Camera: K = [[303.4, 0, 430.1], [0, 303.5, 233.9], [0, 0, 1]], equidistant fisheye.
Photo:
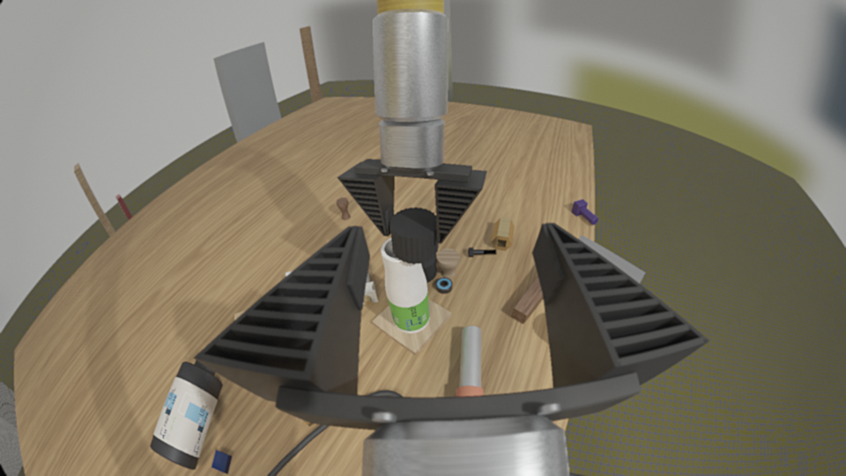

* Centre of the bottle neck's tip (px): (399, 247)
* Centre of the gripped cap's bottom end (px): (415, 247)
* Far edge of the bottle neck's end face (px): (398, 235)
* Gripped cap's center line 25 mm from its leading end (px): (414, 225)
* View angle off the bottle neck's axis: 48 deg
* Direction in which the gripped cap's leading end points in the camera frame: [-0.01, 0.75, 0.66]
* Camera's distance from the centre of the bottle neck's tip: 26.9 cm
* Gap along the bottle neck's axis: 2 mm
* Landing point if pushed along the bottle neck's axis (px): (415, 248)
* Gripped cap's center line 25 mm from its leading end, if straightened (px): (412, 224)

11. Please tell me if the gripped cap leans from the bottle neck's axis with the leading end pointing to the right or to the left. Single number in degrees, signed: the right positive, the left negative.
-3

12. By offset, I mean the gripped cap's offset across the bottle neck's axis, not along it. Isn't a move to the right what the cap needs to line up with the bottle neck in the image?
No

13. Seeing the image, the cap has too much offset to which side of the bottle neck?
The right
